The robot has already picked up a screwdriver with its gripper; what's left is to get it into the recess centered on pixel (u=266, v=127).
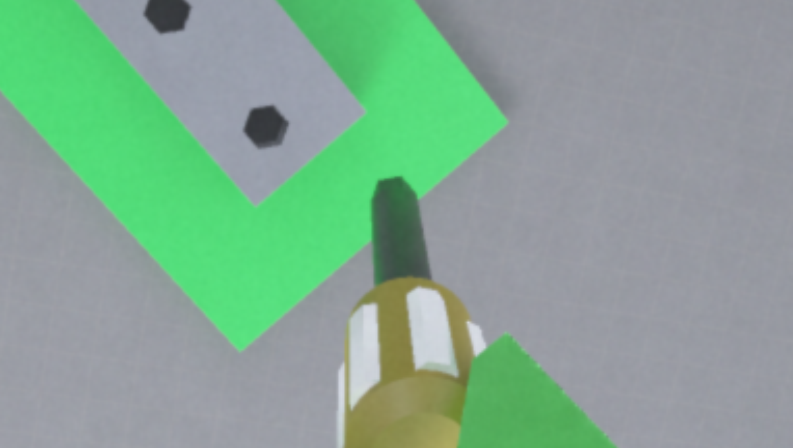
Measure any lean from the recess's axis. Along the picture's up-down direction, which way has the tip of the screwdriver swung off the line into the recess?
Upward

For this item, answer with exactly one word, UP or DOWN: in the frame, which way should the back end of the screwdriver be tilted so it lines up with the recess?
UP

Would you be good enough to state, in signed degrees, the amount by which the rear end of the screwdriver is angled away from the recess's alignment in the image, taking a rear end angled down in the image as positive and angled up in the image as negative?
+7.5°

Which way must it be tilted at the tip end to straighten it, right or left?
left

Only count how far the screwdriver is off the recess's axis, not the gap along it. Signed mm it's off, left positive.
-22.0 mm

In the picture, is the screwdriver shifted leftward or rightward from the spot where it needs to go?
It's shifted rightward.

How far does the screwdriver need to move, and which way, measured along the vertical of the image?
12.0 mm toward the top

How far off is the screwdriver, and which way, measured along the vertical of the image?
12.0 mm toward the bottom
